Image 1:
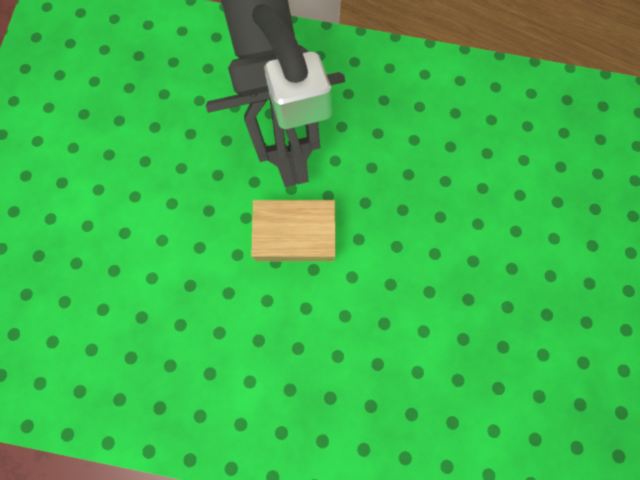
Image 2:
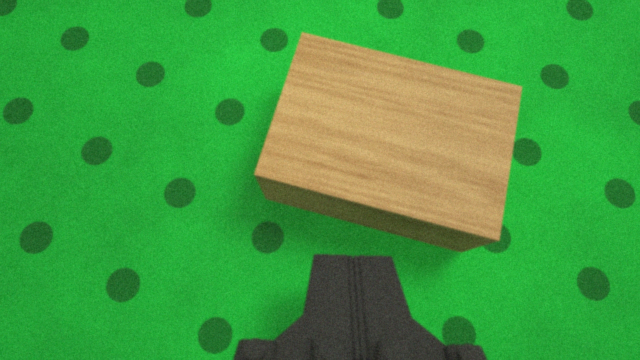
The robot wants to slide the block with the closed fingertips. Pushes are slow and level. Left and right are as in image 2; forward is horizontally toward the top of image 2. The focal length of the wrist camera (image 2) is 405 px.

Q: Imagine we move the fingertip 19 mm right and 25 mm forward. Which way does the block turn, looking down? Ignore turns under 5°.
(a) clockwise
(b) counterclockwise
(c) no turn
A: b
